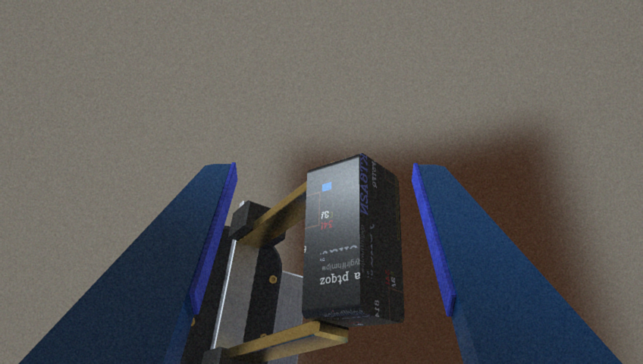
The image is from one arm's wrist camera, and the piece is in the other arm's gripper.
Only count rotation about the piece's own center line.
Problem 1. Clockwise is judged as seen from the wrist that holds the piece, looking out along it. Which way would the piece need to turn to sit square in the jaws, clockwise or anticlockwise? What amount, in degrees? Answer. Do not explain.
anticlockwise, 7°
